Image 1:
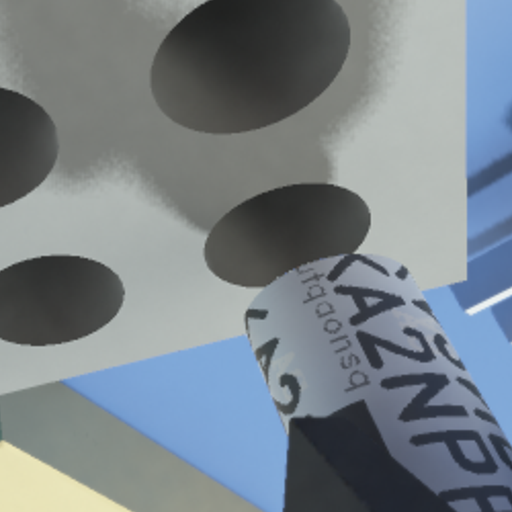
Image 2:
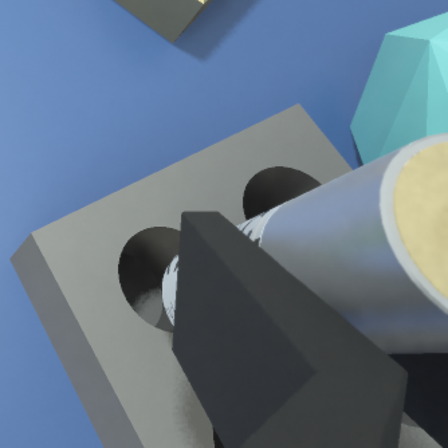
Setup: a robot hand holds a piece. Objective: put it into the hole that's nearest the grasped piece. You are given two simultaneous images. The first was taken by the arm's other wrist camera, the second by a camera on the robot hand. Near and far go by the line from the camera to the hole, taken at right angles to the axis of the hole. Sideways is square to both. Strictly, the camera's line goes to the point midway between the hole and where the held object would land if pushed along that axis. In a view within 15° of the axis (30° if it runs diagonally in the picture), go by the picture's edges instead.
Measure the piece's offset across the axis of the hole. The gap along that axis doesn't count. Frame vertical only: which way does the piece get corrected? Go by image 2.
Toward the top
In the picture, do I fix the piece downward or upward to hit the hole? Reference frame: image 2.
Fix it upward in the picture.
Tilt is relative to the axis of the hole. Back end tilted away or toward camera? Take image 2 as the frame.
toward
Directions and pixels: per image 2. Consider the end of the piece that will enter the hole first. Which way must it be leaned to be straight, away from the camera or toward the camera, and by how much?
Toward the camera, 2°
